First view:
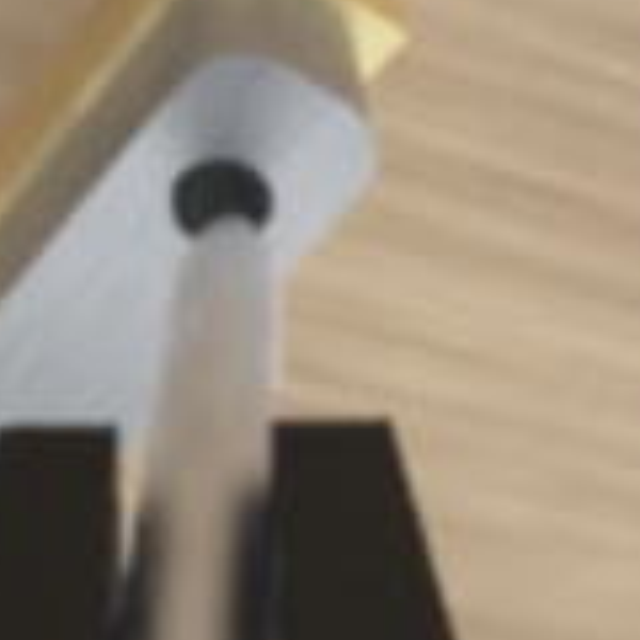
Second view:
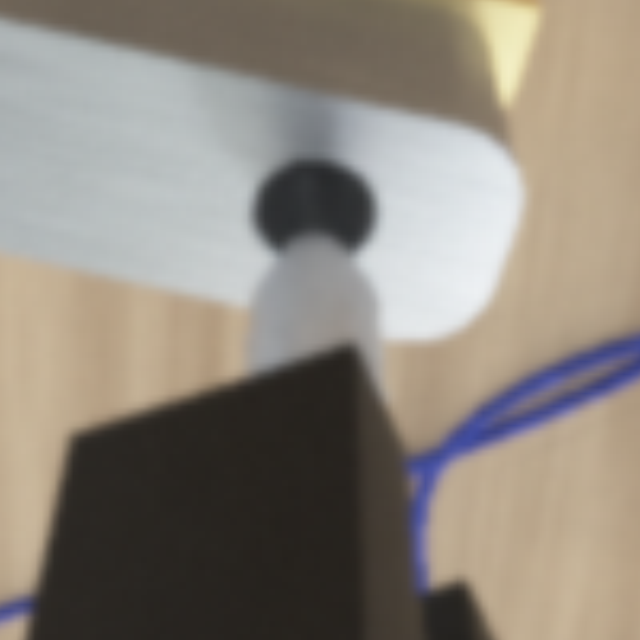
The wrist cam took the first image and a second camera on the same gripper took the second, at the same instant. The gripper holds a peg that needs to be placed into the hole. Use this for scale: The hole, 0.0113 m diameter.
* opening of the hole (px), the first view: (220, 204)
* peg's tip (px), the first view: (232, 240)
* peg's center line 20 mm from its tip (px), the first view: (218, 379)
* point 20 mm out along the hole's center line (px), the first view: (220, 338)
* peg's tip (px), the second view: (314, 264)
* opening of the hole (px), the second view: (314, 214)
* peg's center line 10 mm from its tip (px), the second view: (314, 335)
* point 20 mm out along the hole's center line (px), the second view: (313, 370)
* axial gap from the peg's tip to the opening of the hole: 0.54 cm
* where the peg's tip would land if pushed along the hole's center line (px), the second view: (315, 226)
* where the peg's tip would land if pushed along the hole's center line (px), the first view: (231, 207)
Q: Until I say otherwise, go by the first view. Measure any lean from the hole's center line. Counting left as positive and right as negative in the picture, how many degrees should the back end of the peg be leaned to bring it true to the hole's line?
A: -4°
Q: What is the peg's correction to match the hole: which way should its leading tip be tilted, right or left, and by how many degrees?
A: Left, 4 degrees
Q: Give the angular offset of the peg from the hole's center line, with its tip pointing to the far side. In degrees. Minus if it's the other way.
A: 2
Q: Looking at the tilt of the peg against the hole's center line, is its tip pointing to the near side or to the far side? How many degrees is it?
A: 2 degrees to the far side
